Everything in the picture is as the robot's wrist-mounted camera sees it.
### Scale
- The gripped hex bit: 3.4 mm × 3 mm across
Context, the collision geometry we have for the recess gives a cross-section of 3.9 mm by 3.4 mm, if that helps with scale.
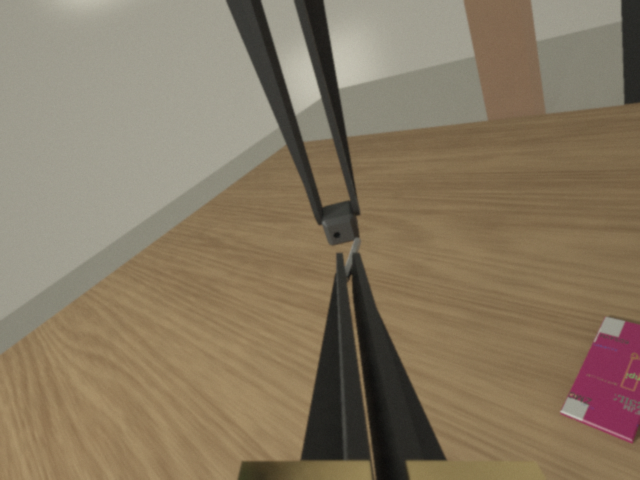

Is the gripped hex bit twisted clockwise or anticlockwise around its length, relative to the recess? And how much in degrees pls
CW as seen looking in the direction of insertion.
Hard to tell from this view: somewhere between 31° clockwise and 6° anticlockwise. I'd look again from closer, or from another side.
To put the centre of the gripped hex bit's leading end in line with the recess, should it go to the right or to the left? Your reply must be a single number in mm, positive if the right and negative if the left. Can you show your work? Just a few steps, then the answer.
Tip at (357, 240), recess at (337, 235)
Gap along the axis ≈ 1.7 mm
Pushed straight in, it lands at (357, 238)
Its miss has a component of 20.1 px to the right
Scale that way ≈ 2.19 px/mm
Offset = 20.1 / 2.19 = 9.2 mm
=> -9.2
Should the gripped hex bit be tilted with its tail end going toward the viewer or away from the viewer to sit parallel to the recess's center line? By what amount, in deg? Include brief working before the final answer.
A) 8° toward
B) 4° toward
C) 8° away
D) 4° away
Tip at (357, 240)
30 mm back along its center line: (347, 274)
If it were straight, that would be at (363, 282)
The difference has a component of 8.0 px toward the viewer
At about 2.01 px/mm, that's 8.0 / 2.01 = 4.0 mm
Its tail end leans asin(4.0 / 30) = 8° that way, so its tip points away from the viewer
=> C
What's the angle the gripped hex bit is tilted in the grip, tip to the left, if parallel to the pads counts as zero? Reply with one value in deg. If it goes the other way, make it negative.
-12
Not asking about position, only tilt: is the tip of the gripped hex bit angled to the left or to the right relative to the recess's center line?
Right
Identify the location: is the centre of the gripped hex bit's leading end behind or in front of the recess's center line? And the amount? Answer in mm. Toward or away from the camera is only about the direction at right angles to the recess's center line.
2.7 mm behind
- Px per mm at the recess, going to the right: 2.2
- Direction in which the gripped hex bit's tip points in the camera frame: [0.22, -0.43, 0.87]
